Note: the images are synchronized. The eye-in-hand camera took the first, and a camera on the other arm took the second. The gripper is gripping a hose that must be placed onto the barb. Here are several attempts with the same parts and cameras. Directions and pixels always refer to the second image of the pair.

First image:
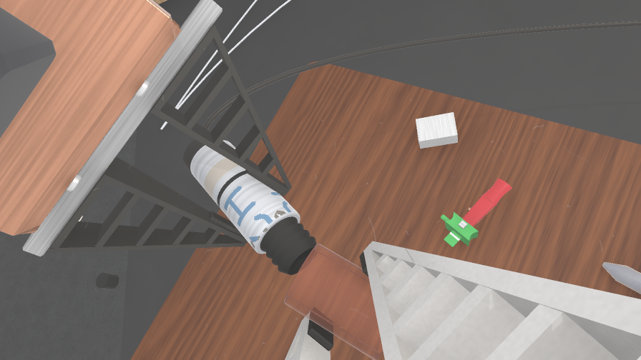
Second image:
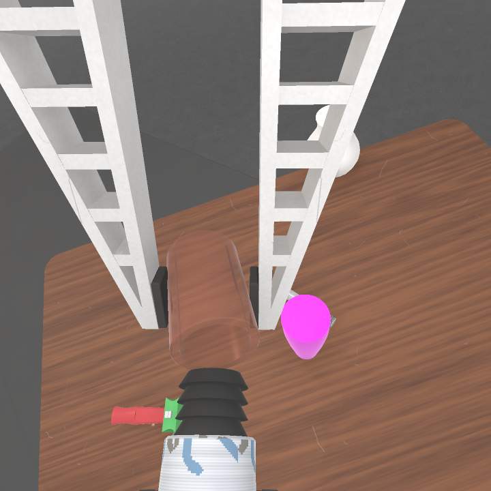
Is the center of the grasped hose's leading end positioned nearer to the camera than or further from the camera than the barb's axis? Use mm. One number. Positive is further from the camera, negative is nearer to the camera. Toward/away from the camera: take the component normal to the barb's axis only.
-7.0
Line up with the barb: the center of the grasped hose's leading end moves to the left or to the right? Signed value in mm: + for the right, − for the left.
0.0
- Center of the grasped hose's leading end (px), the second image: (216, 347)
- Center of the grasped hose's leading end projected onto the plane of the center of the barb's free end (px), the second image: (214, 367)

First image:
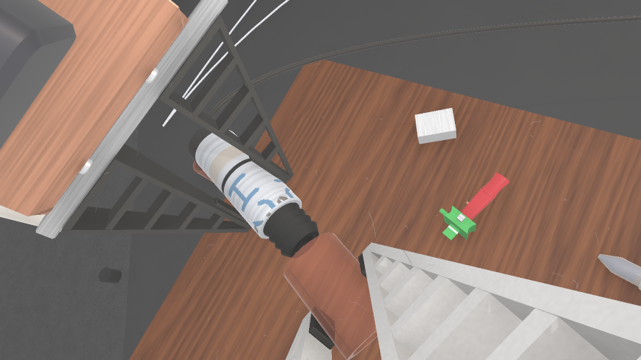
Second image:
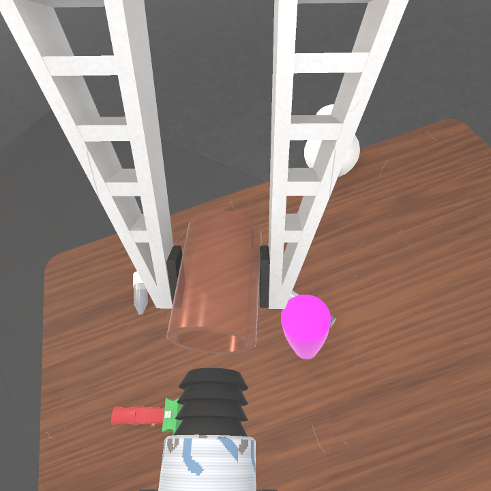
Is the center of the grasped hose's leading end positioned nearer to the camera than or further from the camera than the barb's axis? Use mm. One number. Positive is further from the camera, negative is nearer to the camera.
-6.1
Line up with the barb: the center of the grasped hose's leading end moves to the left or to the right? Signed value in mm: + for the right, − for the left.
1.3
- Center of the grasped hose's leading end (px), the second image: (211, 342)
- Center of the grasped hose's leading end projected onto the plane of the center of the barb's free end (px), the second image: (209, 368)

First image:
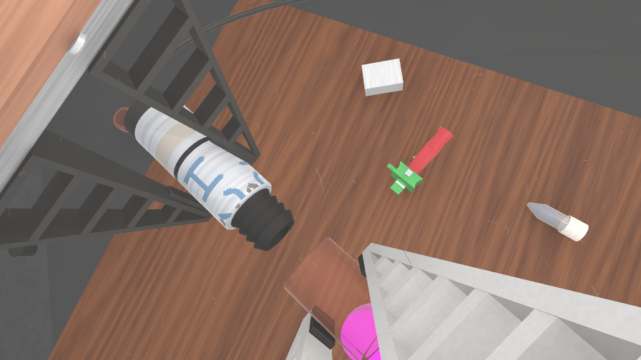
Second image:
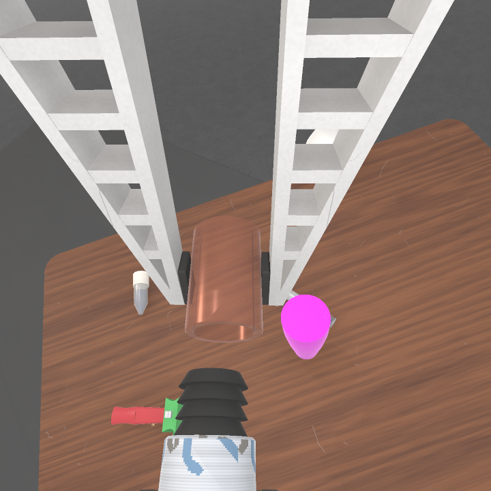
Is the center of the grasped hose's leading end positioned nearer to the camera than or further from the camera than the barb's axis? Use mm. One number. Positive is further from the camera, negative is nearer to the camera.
4.3
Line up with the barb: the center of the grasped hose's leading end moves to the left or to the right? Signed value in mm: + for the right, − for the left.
-2.0
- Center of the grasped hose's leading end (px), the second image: (224, 333)
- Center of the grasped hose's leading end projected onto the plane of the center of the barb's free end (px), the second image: (221, 377)

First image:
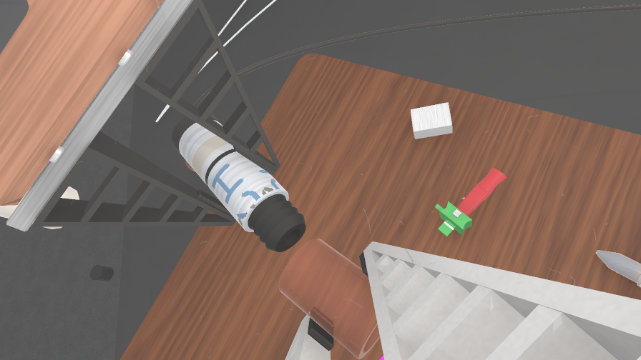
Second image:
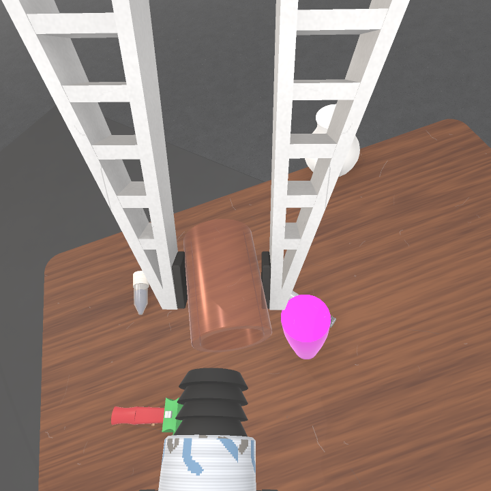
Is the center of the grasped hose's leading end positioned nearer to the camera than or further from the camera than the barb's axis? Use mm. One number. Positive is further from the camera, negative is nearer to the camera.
0.9
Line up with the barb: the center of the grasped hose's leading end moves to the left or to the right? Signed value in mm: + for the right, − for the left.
-4.3
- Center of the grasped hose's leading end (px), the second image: (232, 340)
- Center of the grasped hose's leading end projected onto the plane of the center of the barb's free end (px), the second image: (231, 374)
